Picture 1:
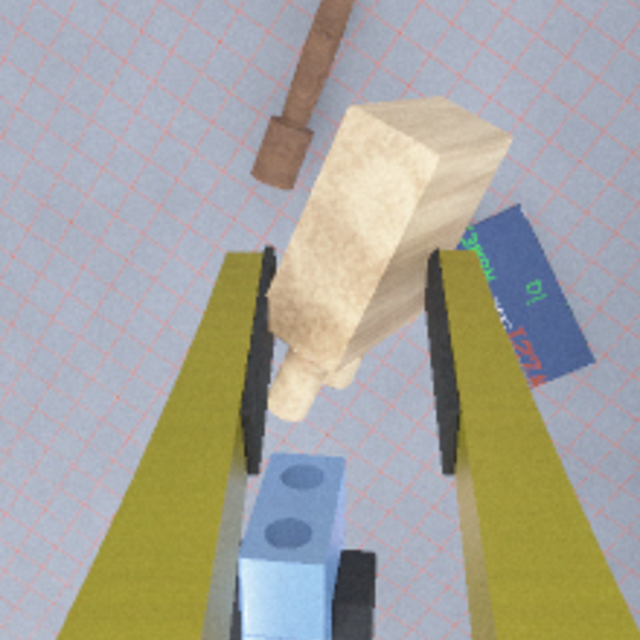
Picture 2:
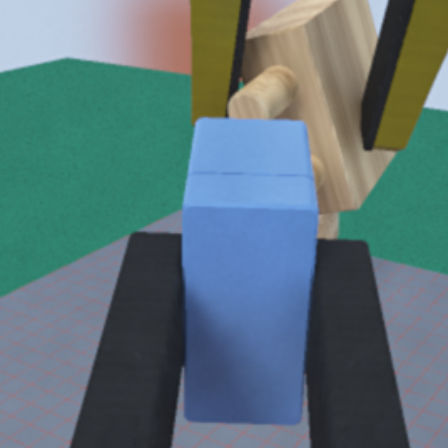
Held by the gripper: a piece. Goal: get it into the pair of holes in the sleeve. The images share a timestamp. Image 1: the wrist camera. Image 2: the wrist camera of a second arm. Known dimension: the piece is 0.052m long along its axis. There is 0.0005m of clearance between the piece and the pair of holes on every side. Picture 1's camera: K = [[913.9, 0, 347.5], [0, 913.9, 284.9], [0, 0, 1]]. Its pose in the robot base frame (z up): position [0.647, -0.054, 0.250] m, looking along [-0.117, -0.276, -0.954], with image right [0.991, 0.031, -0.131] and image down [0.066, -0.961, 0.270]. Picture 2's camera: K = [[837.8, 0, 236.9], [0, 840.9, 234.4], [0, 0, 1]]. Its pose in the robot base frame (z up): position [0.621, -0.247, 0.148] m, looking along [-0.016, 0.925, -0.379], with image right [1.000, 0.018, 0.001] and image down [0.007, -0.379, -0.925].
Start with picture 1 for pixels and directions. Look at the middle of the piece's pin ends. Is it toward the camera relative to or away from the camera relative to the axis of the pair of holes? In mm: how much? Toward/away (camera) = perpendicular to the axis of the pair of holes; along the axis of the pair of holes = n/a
away, 0.4 mm

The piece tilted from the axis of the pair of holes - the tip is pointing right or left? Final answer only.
left

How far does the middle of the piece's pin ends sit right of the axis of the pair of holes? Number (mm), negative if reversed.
2.3

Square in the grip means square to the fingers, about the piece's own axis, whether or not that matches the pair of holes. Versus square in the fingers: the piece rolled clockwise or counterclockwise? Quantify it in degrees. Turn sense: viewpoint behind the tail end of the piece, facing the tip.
clockwise, 28°

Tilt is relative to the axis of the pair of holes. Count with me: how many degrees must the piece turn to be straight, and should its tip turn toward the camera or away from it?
4 degrees, toward the camera.

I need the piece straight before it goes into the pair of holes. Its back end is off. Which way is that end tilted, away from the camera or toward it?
Toward the camera.

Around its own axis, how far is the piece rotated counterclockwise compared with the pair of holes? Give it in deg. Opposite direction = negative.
-22
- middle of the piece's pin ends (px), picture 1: (308, 393)
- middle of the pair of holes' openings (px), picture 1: (296, 503)
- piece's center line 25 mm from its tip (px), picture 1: (367, 270)
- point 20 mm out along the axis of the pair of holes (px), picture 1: (295, 407)
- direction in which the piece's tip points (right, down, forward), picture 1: [-0.40, 0.83, 0.40]
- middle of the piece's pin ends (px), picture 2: (262, 160)
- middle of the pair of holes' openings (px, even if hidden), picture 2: (247, 223)
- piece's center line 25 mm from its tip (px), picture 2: (312, 110)
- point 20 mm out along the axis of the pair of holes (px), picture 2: (248, 162)
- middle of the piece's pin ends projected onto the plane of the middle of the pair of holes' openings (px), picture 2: (263, 228)
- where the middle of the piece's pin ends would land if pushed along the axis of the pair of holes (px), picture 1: (309, 502)

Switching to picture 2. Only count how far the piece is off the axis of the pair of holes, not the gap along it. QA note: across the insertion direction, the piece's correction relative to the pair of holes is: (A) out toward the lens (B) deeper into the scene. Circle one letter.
A

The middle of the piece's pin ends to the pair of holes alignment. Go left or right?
left

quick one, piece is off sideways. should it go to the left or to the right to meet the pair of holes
to the left
